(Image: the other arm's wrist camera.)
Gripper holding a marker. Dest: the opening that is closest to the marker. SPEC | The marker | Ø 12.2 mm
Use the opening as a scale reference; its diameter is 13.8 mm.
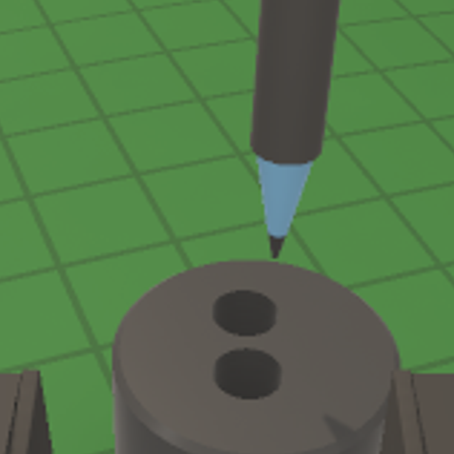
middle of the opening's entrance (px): [247, 373]
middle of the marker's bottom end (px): [274, 256]
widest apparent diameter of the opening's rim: 71 px
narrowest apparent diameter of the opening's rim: 51 px
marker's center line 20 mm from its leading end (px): [284, 166]

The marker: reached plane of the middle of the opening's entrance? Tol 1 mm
no
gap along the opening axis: 26.2 mm
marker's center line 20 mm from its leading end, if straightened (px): [284, 166]
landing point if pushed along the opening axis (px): [264, 358]
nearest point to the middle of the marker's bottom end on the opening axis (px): [257, 271]

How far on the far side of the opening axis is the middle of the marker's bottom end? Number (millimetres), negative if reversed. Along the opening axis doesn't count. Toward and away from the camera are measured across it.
4.5

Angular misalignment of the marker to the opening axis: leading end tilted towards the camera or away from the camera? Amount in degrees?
0°
